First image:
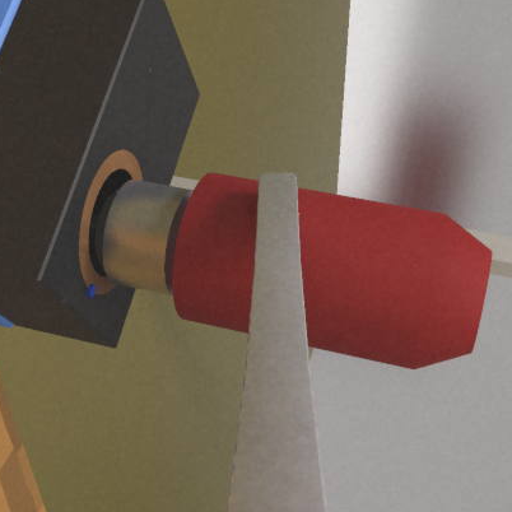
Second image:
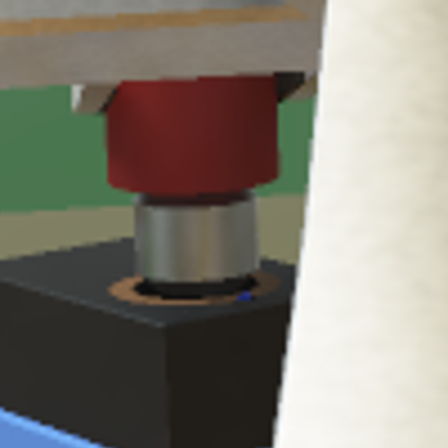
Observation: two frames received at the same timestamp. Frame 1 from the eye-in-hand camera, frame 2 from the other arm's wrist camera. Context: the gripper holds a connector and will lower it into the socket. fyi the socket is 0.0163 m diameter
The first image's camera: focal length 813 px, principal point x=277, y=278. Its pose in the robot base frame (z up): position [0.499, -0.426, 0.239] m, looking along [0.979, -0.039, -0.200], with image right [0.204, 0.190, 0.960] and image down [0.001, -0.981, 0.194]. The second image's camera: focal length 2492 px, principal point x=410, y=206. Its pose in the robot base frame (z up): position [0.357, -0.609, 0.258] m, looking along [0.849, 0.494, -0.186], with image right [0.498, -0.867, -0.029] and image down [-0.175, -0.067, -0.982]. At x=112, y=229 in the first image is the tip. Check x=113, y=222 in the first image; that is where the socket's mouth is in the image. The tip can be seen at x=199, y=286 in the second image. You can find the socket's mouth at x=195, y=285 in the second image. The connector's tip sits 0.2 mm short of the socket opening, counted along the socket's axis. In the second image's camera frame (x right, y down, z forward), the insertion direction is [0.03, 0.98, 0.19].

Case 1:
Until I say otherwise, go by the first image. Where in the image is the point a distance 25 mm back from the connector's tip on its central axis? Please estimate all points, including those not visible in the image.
x=273, y=260

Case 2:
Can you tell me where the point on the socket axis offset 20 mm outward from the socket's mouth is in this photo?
x=241, y=247

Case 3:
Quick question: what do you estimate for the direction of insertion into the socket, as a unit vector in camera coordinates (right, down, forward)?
[-0.96, -0.19, 0.20]

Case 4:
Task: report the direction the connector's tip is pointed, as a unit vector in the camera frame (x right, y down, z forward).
[-0.96, -0.19, 0.20]

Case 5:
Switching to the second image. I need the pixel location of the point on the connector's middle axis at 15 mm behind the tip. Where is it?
x=193, y=170

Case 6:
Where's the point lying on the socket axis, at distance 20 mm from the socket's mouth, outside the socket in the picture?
x=188, y=132

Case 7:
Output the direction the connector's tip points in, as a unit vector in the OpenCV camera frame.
[0.03, 0.98, 0.19]

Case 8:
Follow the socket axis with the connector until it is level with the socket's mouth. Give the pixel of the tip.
x=199, y=287

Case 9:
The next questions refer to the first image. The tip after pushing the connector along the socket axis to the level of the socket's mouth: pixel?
x=111, y=228

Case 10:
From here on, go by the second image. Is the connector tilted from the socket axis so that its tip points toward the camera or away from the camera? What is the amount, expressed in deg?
0°

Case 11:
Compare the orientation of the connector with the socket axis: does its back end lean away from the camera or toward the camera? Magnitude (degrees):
0°

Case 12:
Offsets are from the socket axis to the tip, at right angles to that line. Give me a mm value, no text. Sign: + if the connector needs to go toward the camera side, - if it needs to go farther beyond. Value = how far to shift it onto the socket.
-1

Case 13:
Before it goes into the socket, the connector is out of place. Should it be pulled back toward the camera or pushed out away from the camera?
Pushed out
